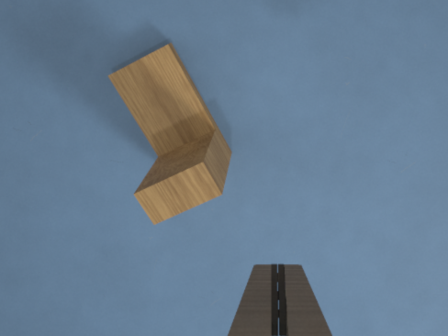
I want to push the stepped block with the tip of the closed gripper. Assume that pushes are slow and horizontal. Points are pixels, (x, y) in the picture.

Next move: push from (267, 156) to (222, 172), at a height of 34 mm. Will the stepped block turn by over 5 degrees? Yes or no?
Yes
